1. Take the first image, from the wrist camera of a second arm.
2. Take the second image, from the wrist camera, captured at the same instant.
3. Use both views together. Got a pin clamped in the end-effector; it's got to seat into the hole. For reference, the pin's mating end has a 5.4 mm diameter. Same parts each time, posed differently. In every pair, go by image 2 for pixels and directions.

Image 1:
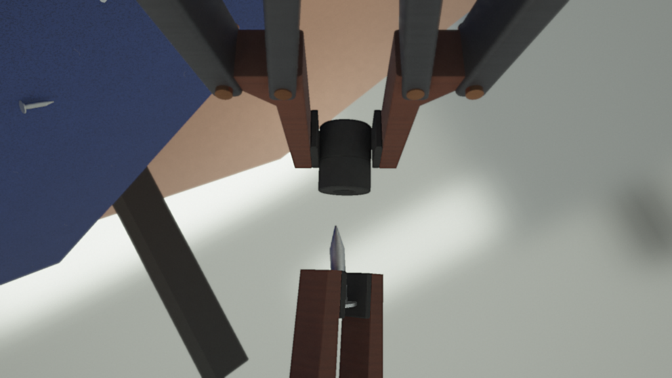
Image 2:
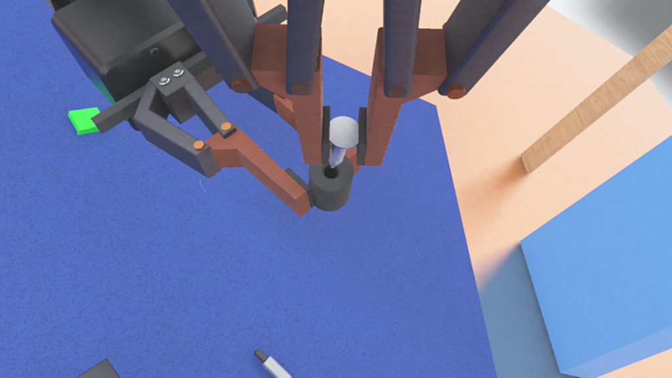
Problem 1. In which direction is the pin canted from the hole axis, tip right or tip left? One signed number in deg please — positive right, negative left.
-5
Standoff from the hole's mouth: 12 mm

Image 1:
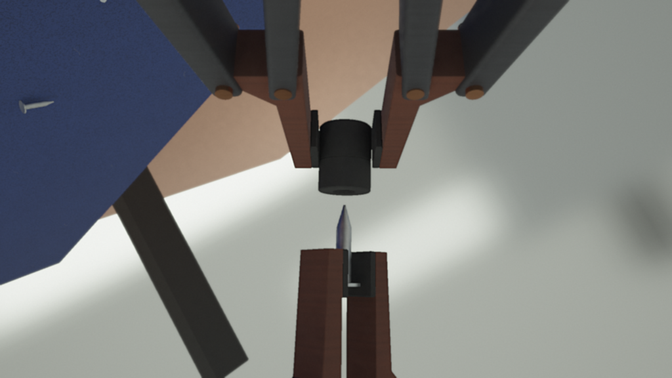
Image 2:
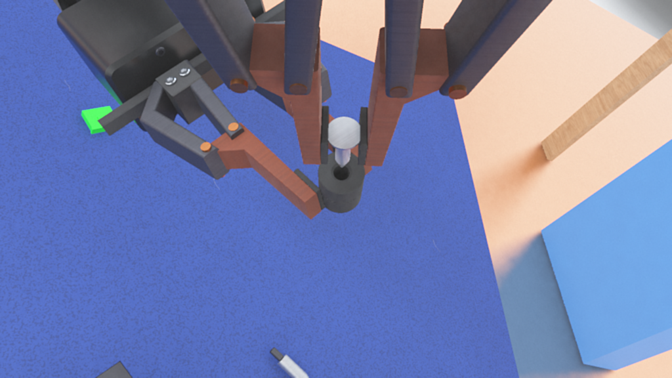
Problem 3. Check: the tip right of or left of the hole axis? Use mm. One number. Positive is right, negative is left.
0
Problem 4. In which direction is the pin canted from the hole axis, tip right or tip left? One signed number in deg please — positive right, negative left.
0
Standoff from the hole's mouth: 5 mm

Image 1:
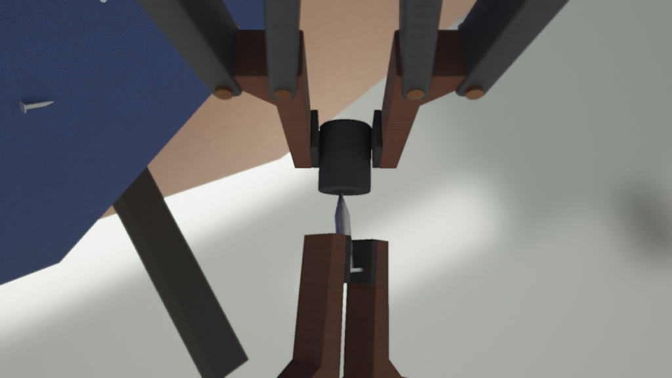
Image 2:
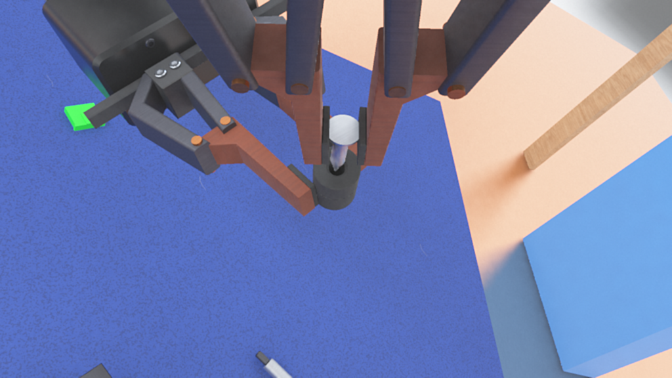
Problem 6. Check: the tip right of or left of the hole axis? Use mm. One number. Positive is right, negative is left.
0
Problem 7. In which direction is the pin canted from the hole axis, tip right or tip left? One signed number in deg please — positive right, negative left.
-2
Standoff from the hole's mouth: 0 mm

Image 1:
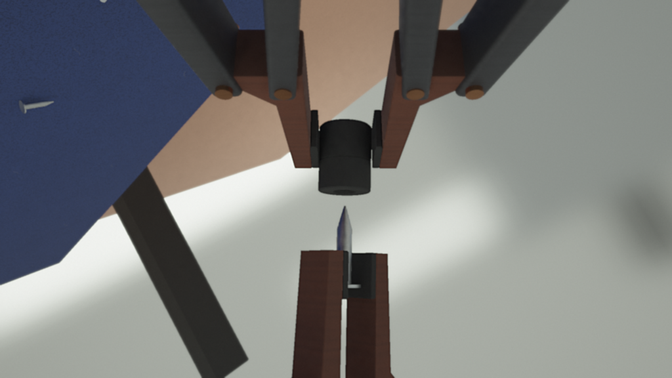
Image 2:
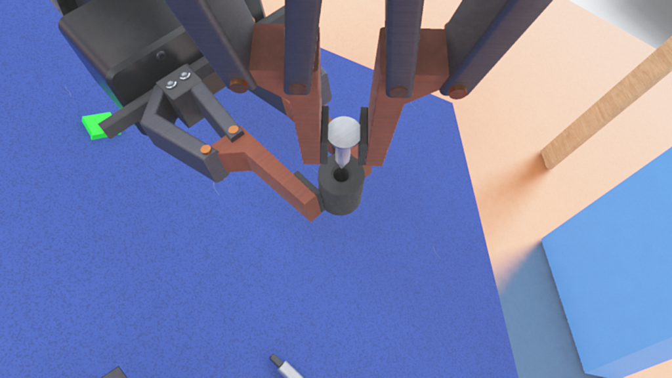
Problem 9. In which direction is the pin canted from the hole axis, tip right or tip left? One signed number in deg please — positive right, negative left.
0
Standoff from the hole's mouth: 5 mm

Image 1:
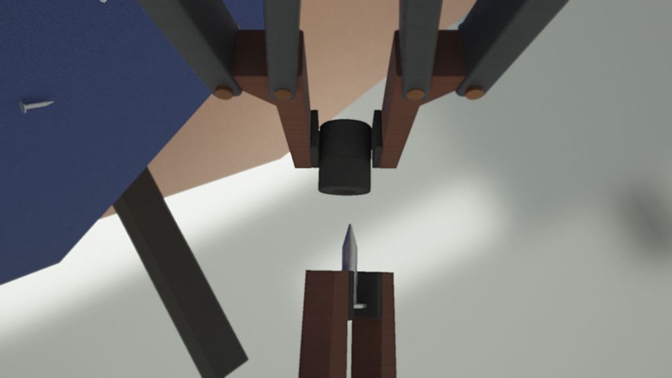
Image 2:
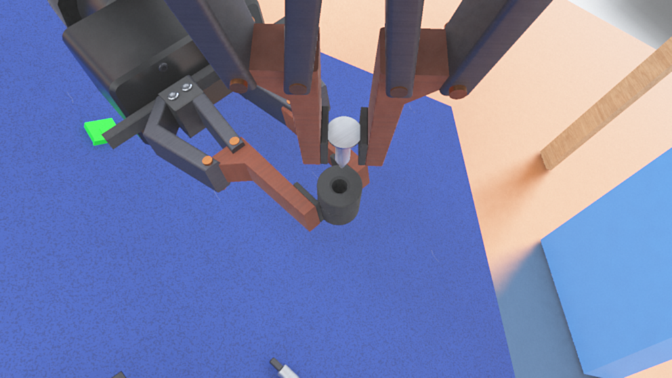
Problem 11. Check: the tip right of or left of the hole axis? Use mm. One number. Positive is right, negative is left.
0
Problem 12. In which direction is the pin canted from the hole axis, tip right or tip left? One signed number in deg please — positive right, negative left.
0
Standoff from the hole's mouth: 11 mm
